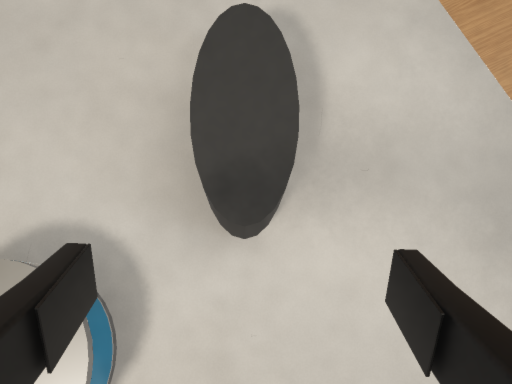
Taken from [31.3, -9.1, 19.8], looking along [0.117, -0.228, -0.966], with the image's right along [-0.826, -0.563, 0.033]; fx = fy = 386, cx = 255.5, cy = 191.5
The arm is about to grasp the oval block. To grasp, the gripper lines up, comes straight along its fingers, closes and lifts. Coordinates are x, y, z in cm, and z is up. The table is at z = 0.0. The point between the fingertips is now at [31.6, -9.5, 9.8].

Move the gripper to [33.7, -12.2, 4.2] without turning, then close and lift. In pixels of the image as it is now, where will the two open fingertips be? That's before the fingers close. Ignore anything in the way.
[148, 194] and [328, 198]

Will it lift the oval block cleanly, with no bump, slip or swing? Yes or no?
No
